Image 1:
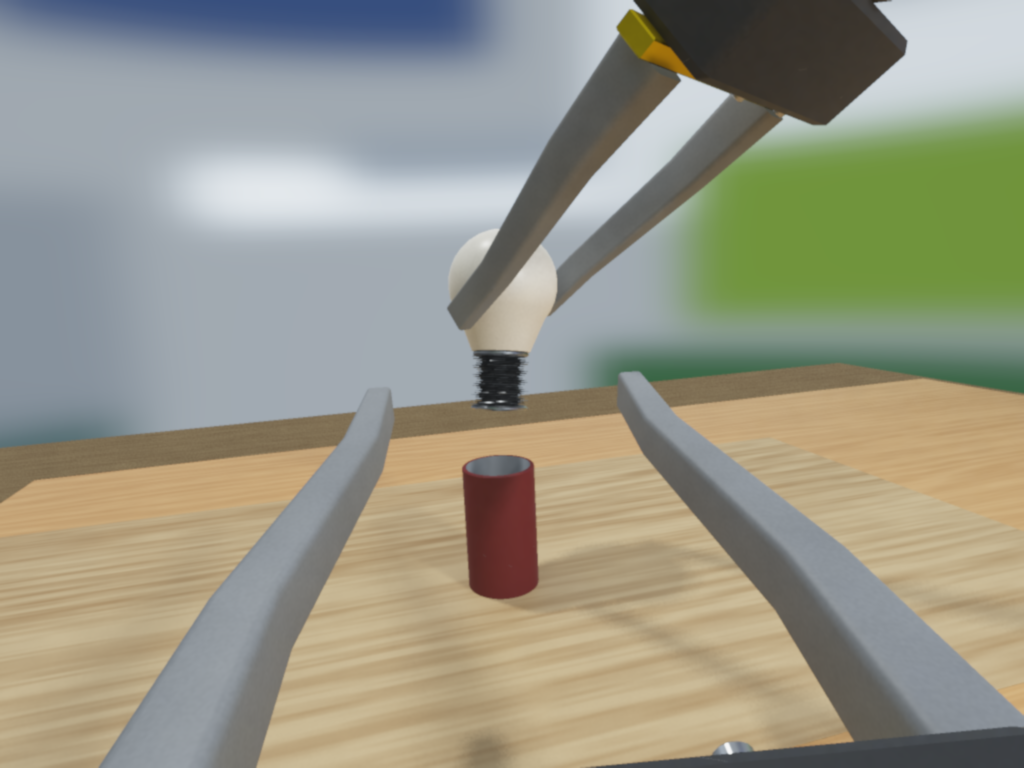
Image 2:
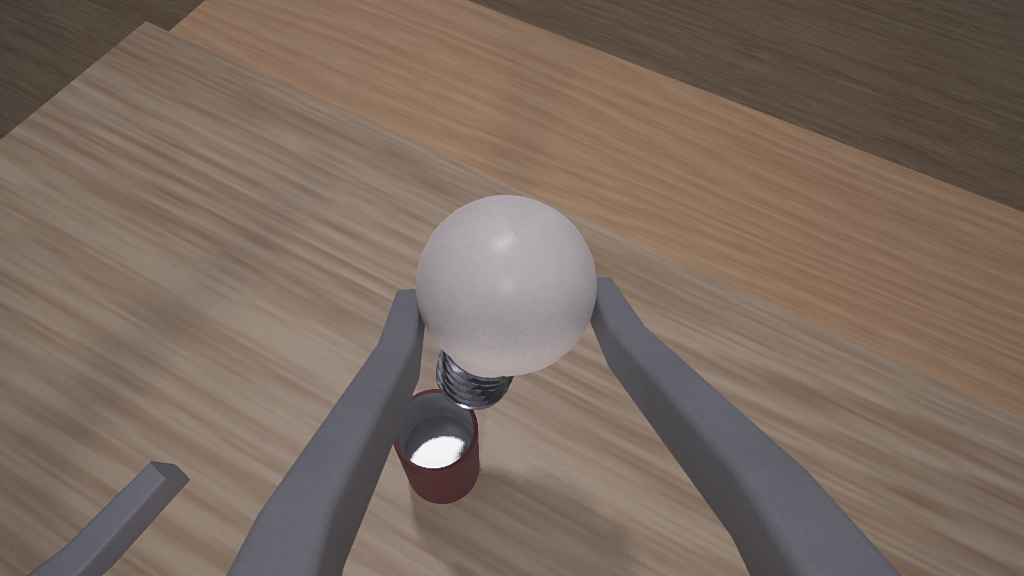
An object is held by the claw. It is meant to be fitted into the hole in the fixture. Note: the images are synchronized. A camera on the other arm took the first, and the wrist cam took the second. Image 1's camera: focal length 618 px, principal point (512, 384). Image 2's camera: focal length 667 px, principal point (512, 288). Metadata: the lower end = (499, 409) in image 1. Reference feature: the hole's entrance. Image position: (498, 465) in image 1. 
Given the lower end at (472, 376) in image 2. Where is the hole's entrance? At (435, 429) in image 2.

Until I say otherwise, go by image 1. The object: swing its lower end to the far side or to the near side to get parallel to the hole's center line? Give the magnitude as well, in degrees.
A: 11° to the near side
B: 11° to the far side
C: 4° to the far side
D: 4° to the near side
B
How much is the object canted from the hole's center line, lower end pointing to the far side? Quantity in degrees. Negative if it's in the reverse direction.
-11
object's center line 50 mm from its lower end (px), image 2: (502, 297)
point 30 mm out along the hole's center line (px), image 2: (428, 400)
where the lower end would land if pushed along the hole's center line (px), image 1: (501, 452)
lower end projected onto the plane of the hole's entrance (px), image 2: (473, 396)
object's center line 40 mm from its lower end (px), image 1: (501, 320)
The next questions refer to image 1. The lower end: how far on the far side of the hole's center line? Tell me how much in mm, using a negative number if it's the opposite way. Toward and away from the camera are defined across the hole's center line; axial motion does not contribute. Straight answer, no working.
+18.0
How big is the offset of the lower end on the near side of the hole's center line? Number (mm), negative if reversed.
-18.0
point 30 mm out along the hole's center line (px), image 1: (494, 395)
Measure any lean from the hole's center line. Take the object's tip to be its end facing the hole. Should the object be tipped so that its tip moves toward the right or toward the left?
Its tip should move toward the right.
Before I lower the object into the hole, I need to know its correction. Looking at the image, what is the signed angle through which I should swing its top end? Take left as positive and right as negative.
5°
